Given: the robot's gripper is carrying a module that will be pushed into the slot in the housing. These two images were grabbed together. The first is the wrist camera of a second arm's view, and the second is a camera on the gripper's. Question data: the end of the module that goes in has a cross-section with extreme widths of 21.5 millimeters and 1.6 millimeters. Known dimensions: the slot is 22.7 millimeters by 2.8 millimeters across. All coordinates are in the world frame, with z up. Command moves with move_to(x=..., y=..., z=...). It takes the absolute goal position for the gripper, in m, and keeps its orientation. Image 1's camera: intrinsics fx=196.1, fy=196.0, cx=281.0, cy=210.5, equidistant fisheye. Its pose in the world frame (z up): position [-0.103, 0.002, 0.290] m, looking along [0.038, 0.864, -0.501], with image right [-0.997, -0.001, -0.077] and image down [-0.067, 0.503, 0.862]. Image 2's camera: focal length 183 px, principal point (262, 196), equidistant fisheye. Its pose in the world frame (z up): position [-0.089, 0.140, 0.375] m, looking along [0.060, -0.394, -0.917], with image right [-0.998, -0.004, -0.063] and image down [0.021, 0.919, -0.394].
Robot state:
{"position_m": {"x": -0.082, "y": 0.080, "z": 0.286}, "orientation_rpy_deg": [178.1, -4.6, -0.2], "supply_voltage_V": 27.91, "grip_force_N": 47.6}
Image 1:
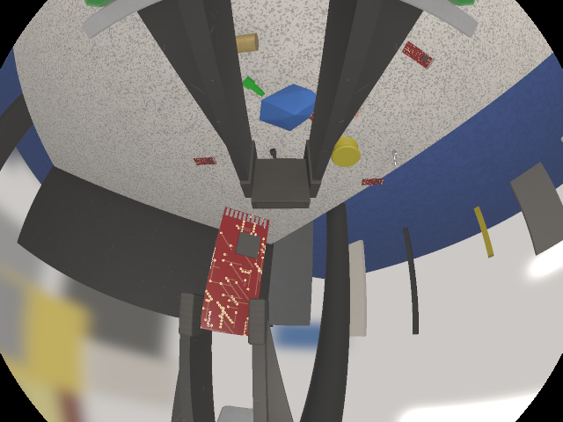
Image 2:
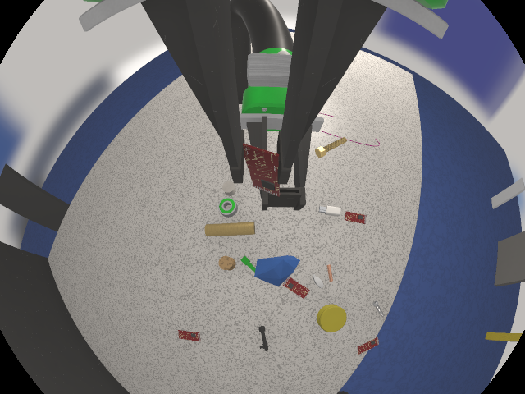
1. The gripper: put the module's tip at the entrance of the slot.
move_to(x=-0.097, y=0.078, z=0.281)
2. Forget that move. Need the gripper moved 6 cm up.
move_to(x=-0.082, y=0.080, z=0.346)
